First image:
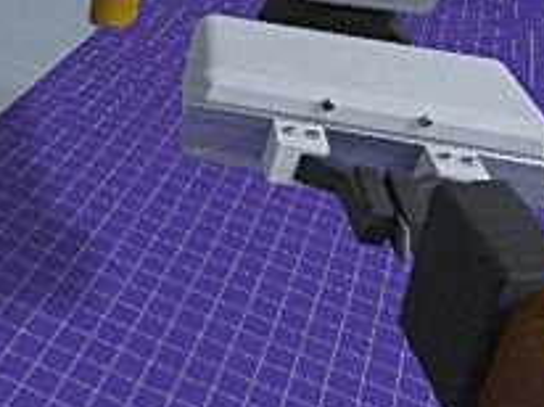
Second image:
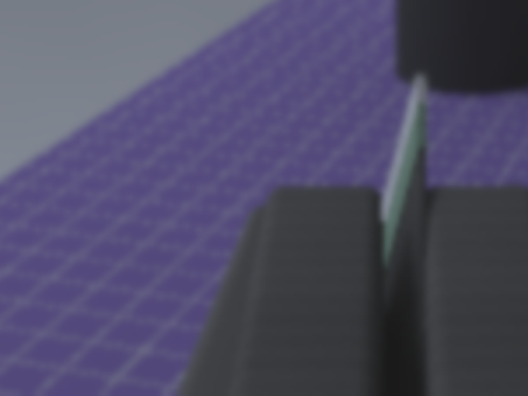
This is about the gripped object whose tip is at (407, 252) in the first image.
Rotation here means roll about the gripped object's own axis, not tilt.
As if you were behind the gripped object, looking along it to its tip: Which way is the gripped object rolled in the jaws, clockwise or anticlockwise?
clockwise
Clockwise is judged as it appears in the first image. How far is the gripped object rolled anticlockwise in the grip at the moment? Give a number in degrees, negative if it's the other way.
+15
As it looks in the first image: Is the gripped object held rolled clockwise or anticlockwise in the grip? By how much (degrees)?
15 degrees anticlockwise
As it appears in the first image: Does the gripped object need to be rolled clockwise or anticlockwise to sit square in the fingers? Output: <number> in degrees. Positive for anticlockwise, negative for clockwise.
-15
